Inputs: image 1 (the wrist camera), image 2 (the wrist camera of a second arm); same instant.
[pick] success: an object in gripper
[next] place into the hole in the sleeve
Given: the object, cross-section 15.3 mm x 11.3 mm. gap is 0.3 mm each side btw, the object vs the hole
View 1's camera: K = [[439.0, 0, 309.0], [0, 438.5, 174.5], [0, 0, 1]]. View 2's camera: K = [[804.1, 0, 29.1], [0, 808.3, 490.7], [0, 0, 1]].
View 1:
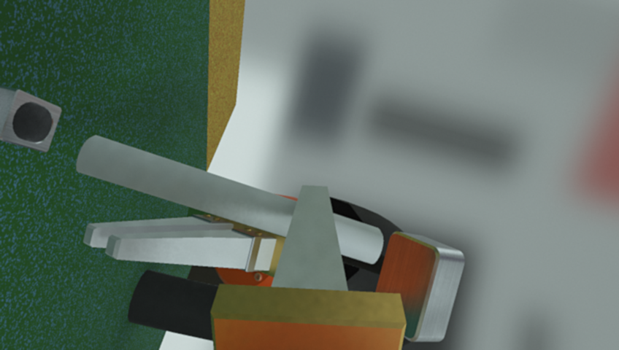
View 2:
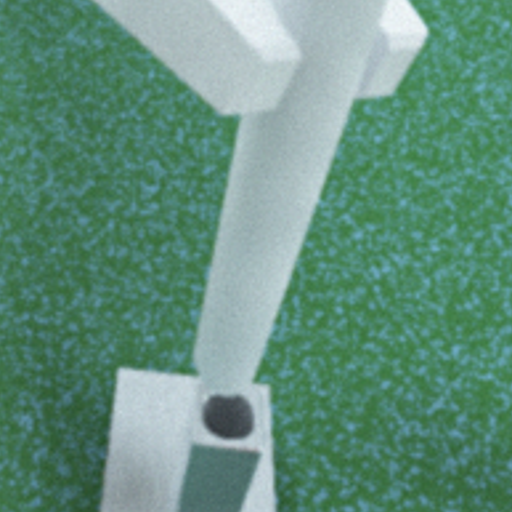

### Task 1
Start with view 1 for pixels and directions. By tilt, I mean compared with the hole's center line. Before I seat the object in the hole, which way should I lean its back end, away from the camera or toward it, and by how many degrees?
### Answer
Toward the camera, by 19 degrees.
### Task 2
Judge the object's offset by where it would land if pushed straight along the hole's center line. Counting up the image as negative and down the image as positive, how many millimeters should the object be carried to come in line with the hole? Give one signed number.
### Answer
-5 mm
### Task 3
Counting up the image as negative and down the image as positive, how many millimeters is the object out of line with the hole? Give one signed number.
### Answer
+5 mm
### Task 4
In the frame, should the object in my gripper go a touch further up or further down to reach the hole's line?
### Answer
up
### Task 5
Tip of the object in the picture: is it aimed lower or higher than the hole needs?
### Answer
higher
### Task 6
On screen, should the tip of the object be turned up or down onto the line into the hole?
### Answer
down
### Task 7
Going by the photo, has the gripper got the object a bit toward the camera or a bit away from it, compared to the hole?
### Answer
A bit away from the camera, 3 mm.
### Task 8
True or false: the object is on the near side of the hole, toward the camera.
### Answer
False
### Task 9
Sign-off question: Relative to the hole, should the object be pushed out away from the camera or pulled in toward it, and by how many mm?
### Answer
In toward the camera, 3 mm
